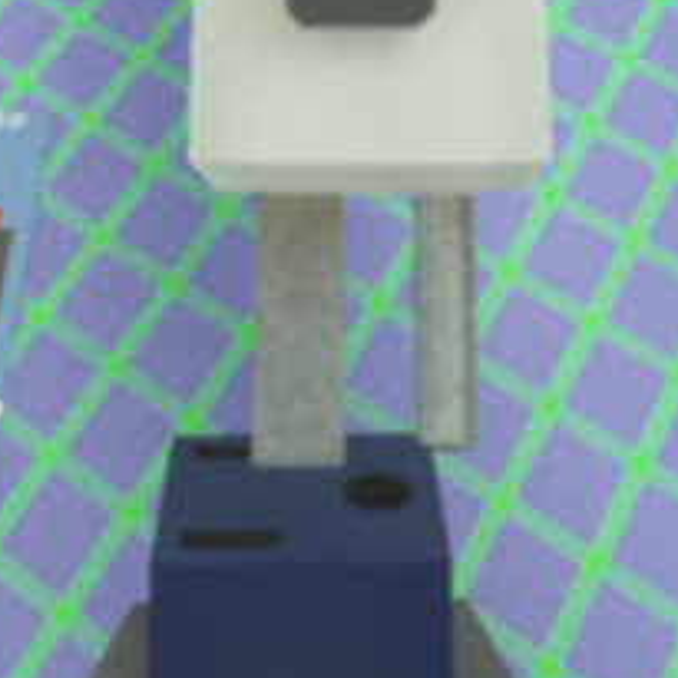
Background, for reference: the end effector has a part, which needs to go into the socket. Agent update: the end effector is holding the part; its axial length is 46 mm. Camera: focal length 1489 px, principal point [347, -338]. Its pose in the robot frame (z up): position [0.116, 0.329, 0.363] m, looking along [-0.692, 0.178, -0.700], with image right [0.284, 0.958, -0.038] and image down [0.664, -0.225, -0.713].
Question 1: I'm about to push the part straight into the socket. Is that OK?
No. Tilt the part's tail end 15° to the near side, pivoting on its tip. Move the part 5 mm left and 5 mm to the far side. Then slide it straight in.
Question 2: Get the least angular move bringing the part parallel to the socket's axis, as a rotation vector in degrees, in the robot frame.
[4, 15, -1]
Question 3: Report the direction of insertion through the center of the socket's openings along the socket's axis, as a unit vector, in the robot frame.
[0.69, -0.23, -0.69]
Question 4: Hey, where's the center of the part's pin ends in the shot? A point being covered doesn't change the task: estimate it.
[368, 446]
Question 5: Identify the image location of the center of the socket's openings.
[301, 492]
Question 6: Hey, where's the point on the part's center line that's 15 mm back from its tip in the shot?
[367, 228]
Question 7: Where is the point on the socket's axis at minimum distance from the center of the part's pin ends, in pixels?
[301, 417]
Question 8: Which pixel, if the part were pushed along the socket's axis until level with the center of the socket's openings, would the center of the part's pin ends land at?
[368, 525]
